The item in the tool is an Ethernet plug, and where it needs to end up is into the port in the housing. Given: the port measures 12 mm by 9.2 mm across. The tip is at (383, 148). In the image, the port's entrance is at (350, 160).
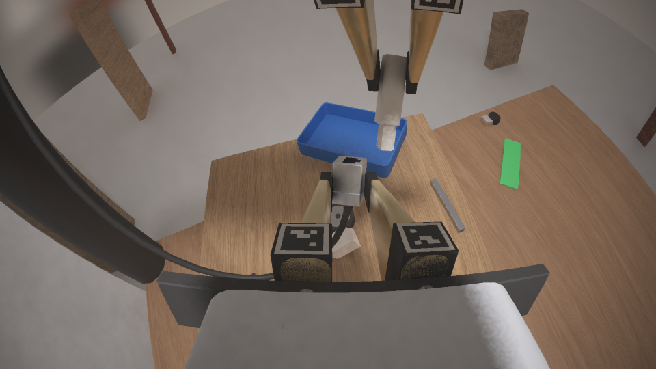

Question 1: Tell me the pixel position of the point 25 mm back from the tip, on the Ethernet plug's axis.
(389, 107)

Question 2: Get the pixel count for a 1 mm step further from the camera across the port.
0.5

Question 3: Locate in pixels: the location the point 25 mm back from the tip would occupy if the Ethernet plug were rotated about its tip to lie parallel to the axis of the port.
(386, 106)

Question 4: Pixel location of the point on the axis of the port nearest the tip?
(350, 151)

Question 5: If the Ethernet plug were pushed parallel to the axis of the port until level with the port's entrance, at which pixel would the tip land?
(382, 156)

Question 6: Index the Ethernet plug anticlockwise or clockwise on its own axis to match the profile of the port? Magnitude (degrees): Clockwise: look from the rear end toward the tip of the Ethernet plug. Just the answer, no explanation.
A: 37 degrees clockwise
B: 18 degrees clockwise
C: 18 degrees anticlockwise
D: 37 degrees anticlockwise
B

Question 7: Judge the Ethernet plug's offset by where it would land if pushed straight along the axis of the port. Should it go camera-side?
Yes.

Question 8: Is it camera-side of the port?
No.

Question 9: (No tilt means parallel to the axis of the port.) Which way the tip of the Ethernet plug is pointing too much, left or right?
It points too much to the left.

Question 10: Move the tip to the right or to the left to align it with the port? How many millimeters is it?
19 mm left

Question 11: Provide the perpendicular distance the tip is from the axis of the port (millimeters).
23
